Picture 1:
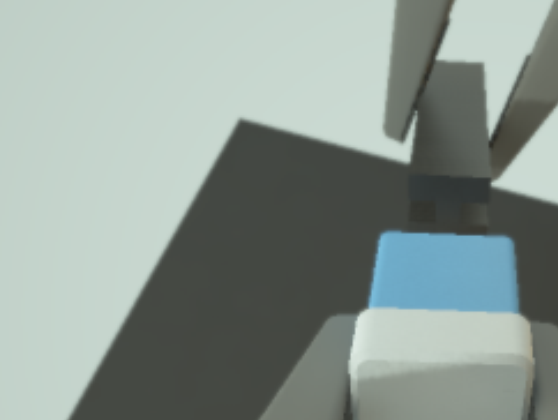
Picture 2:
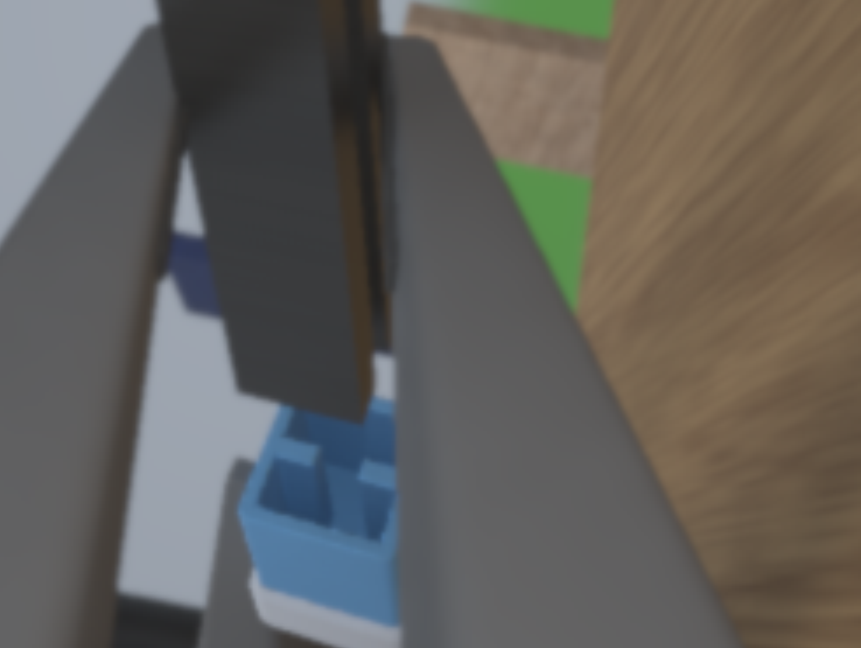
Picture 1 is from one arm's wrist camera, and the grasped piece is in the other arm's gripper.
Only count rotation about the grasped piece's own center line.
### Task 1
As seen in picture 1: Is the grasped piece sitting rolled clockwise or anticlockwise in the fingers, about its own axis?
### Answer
Anticlockwise
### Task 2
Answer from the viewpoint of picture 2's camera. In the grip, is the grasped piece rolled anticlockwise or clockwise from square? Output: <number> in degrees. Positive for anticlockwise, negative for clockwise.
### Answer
-19
